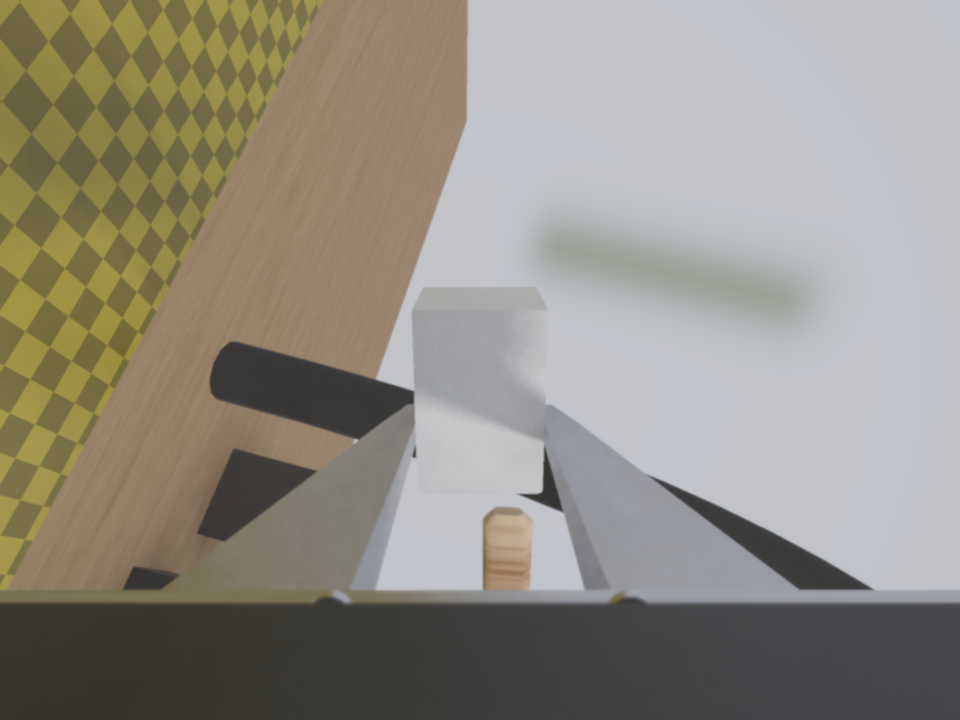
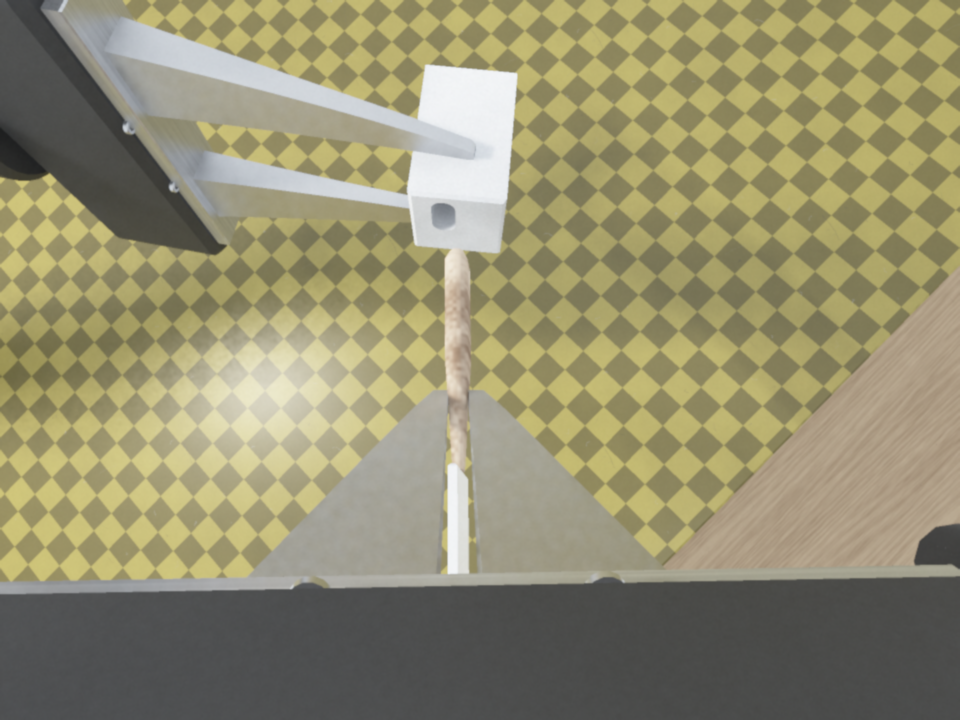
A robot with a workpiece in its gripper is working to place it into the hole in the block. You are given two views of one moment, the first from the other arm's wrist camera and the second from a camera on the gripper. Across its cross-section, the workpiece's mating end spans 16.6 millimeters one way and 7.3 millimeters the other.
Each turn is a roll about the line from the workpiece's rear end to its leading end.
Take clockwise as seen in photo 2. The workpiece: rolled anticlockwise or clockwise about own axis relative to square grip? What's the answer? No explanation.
Anticlockwise
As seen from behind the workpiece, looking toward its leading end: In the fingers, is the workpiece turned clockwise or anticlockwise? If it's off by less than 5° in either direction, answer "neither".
Anticlockwise
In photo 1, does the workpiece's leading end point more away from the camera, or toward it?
Toward
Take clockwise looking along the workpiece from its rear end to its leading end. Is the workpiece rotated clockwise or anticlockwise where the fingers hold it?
Anticlockwise
